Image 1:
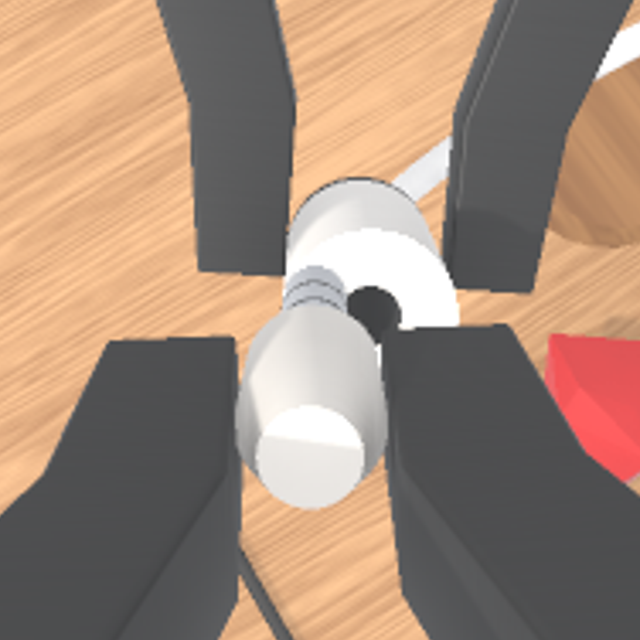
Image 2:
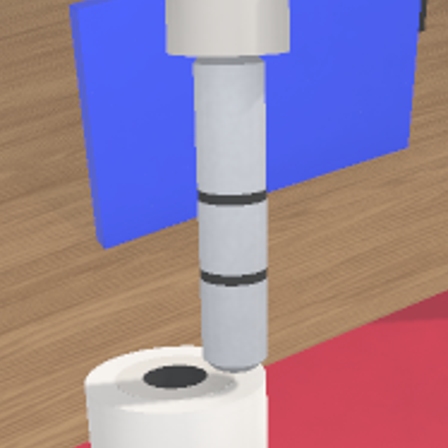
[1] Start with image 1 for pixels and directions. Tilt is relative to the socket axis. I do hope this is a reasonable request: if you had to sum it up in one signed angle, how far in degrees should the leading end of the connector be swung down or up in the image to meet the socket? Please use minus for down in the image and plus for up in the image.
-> +2°

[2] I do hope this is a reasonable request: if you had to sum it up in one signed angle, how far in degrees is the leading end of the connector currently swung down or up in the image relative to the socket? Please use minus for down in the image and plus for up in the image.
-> -2°

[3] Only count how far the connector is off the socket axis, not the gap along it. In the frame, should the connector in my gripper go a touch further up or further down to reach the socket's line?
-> down

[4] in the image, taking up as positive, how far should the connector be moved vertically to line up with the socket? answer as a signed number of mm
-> -2.9 mm

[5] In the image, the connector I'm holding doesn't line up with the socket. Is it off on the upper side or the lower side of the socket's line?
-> upper

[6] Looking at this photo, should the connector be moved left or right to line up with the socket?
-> It should be moved right.
